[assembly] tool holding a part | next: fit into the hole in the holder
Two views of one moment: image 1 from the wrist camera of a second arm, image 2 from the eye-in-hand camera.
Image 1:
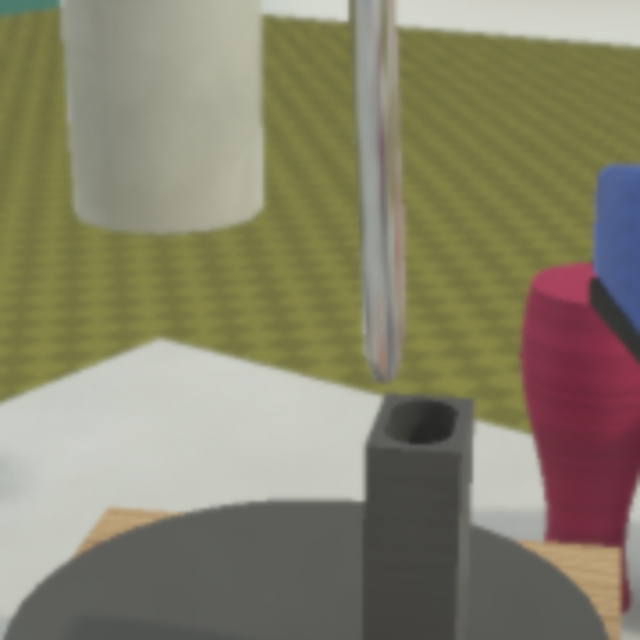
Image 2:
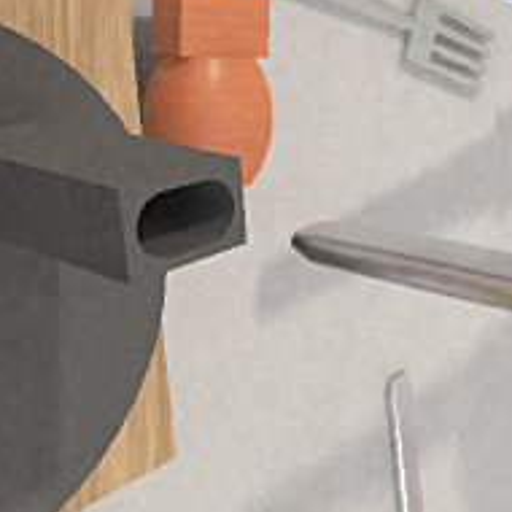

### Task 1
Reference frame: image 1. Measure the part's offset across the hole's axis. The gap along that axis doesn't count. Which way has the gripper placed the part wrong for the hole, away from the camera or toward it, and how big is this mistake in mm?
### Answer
Toward the camera, 9 mm.

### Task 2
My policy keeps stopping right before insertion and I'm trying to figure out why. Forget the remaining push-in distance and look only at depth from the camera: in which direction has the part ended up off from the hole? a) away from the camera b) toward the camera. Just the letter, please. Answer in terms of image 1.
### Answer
b

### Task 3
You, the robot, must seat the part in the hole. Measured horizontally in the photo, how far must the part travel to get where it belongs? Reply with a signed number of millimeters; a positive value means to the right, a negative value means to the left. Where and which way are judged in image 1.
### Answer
+4 mm

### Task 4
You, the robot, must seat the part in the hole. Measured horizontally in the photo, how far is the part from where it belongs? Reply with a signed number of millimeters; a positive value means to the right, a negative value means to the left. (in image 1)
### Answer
-4 mm

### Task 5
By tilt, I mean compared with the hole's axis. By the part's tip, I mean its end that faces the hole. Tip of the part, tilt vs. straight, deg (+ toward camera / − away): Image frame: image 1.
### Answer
-7°

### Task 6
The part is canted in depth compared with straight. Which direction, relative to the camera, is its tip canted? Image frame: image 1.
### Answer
Away from the camera

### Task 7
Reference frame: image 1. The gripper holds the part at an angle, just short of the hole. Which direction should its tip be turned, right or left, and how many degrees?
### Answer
Left, 3 degrees
